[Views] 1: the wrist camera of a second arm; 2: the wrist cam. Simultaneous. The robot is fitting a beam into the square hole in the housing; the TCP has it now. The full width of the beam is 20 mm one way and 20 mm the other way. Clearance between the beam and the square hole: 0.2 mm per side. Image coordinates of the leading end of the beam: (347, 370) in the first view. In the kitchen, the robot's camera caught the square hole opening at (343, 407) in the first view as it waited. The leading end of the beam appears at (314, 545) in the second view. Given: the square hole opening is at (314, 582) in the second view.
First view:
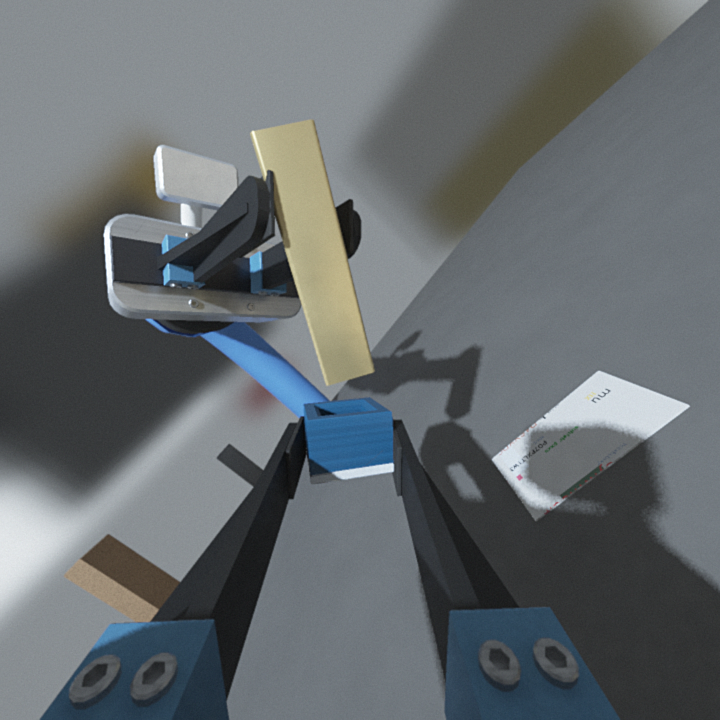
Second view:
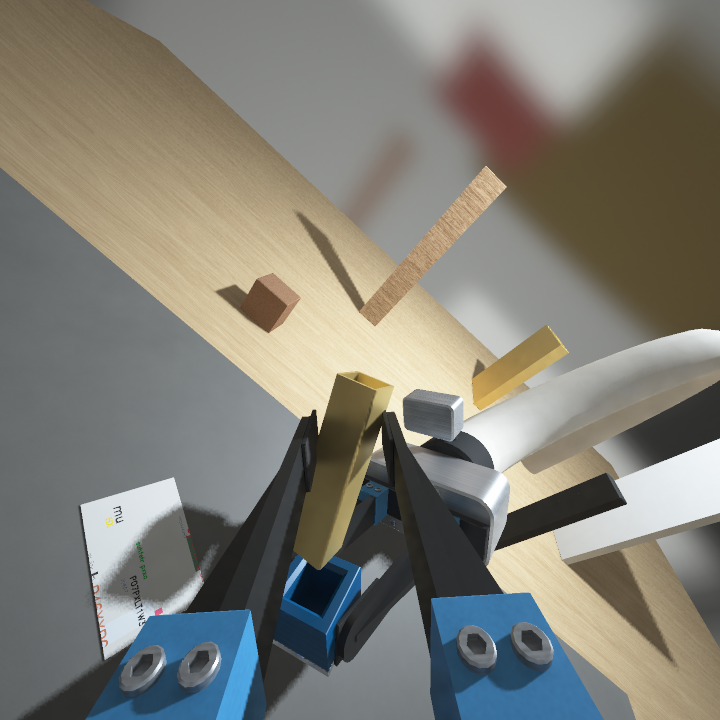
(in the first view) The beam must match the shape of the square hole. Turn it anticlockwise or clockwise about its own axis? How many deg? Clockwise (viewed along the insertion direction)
Anticlockwise, 5°
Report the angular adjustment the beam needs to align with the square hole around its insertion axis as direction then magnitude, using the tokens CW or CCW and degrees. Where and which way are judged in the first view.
CCW 5
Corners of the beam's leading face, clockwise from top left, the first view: (322, 370), (365, 357), (375, 371), (326, 386)
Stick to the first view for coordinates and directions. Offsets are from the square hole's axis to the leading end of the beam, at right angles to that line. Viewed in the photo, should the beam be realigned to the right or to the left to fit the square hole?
Left
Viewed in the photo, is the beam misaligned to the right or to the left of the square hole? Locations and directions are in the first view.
Right
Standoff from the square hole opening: 16 mm
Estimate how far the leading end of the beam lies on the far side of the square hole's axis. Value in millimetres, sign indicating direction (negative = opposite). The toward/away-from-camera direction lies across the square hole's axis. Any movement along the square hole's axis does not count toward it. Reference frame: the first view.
-5
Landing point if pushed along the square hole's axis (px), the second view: (316, 571)
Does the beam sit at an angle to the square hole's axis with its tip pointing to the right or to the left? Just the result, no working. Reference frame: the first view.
Right
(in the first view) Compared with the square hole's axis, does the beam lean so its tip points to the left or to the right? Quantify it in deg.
Right, 11°
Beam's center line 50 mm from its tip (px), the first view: (313, 247)
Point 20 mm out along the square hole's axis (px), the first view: (340, 361)
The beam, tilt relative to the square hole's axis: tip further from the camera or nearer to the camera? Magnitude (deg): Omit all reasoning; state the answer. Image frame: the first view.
Further, 14°
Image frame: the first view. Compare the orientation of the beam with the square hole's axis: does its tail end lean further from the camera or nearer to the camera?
Nearer
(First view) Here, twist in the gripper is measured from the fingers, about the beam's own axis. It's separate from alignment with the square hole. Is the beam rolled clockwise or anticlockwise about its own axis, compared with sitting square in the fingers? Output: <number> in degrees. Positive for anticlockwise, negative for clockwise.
-30
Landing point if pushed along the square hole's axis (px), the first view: (349, 409)
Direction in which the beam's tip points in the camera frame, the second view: [-0.29, 0.94, 0.16]
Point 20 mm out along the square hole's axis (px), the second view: (311, 548)
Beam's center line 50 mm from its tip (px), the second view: (344, 451)
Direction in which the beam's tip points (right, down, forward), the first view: [0.24, 0.92, 0.31]
